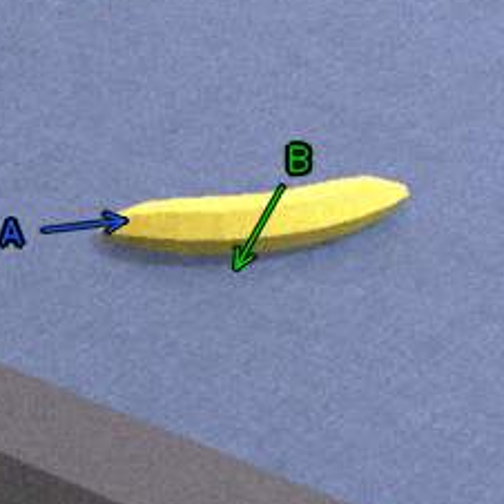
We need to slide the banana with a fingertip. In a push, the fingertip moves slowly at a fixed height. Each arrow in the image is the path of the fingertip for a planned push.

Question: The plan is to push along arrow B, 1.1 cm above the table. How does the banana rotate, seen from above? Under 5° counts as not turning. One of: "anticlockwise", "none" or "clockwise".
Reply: clockwise
